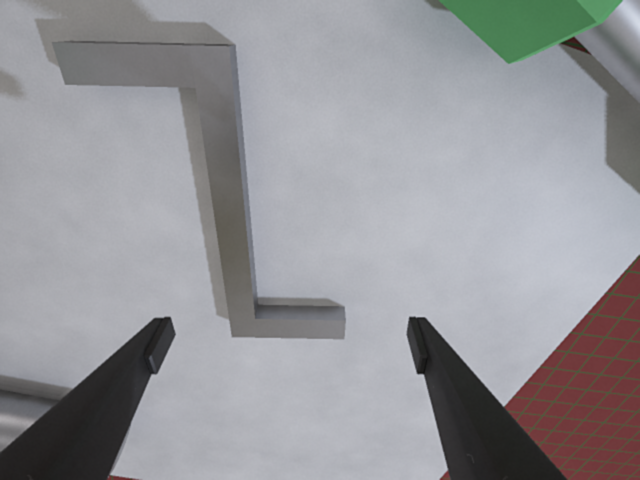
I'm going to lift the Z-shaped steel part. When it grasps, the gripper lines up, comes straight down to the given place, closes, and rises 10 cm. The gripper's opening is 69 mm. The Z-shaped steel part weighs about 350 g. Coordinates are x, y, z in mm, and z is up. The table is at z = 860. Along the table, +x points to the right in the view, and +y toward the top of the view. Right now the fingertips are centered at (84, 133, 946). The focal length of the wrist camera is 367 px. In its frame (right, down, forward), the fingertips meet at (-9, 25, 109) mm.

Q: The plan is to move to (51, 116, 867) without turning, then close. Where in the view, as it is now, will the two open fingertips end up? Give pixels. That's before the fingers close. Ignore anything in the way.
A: (170, 238) and (307, 238)

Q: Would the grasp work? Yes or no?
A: Yes

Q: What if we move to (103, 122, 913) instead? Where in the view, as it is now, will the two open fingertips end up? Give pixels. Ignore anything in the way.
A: (257, 287) and (435, 287)

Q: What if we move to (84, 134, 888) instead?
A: (220, 226) and (380, 226)

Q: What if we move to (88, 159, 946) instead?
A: (168, 251) and (433, 250)

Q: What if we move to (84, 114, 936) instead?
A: (195, 344) and (394, 344)

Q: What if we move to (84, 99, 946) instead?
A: (194, 398) and (395, 398)

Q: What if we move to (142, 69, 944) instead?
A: (359, 444) and (538, 444)

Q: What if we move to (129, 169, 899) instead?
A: (326, 157) and (522, 156)
